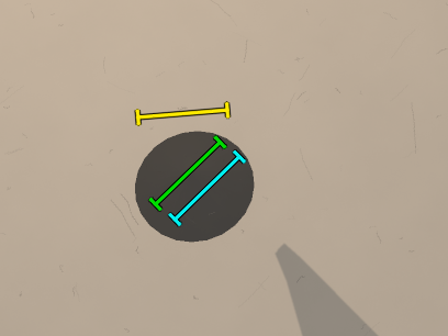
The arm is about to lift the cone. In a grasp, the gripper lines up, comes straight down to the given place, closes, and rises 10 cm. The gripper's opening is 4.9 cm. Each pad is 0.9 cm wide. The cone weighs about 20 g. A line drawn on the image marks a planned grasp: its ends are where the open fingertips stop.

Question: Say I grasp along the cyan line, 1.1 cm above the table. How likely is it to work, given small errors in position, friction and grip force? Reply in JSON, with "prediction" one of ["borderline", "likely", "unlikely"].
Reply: {"prediction": "unlikely"}
